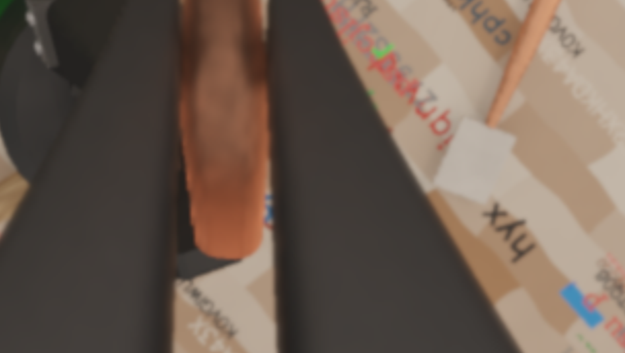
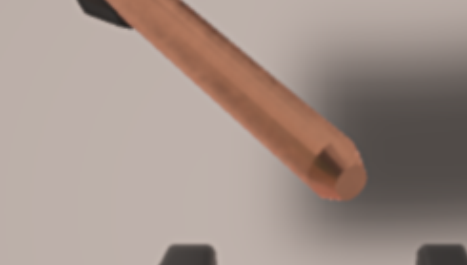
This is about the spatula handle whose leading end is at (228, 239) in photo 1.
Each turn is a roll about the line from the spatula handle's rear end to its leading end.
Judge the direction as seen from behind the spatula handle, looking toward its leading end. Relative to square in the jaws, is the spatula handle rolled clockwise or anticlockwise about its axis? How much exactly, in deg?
6° clockwise

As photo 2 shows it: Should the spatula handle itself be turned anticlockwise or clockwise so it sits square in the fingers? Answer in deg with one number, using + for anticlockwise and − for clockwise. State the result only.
-6

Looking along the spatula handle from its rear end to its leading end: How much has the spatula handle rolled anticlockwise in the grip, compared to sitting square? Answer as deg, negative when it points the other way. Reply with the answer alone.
-6

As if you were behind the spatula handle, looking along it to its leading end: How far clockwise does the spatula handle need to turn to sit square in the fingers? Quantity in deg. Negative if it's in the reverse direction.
-6
